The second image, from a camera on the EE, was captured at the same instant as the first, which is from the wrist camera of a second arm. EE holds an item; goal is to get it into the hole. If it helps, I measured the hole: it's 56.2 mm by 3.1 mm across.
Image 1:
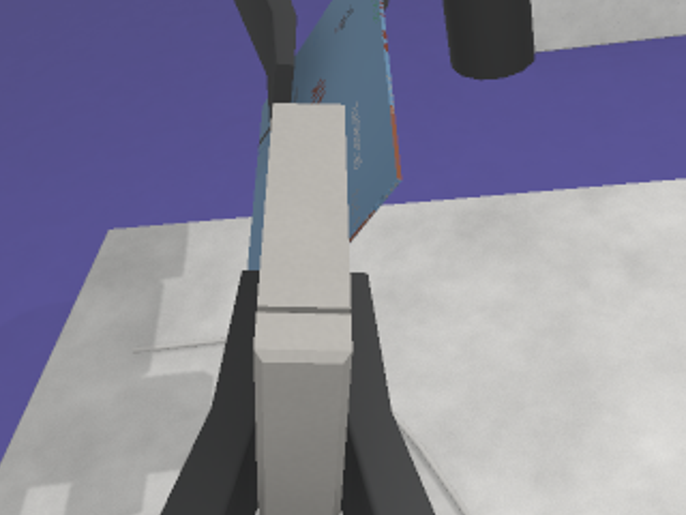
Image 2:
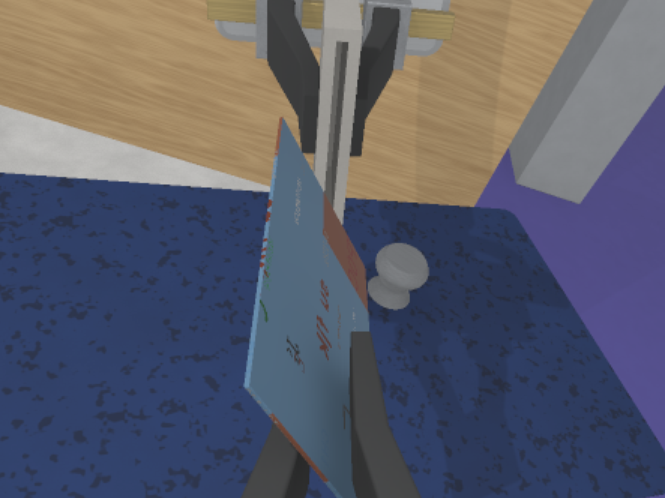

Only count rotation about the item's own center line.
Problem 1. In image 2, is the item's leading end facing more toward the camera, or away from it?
away
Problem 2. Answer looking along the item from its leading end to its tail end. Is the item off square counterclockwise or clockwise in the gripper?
clockwise
